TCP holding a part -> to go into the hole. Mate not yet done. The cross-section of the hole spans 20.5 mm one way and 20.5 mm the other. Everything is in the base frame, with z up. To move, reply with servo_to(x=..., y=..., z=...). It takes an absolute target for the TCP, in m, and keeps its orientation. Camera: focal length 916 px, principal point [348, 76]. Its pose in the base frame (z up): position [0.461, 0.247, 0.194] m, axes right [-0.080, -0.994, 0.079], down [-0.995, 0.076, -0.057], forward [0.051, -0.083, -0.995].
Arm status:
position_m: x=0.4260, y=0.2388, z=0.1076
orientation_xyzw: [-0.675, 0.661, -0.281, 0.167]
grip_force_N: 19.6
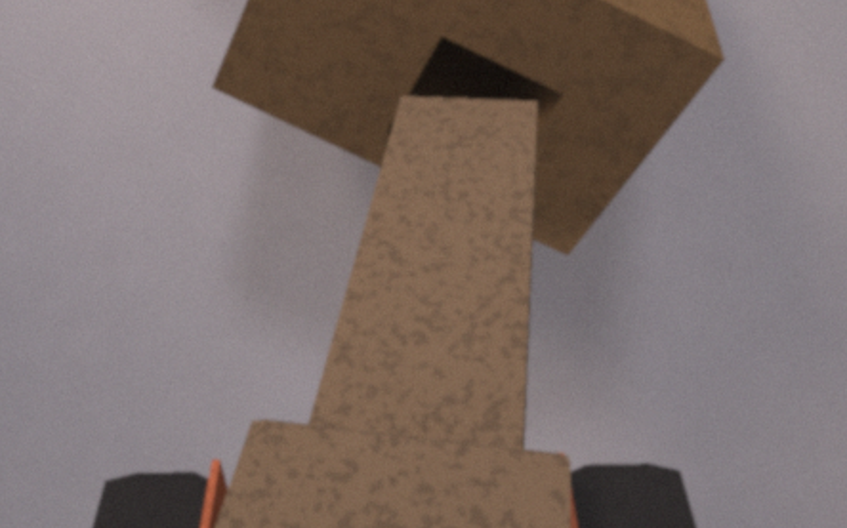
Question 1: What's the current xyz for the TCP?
x=0.4260, y=0.2388, z=0.1076
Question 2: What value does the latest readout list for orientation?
[-0.675, 0.661, -0.281, 0.167]
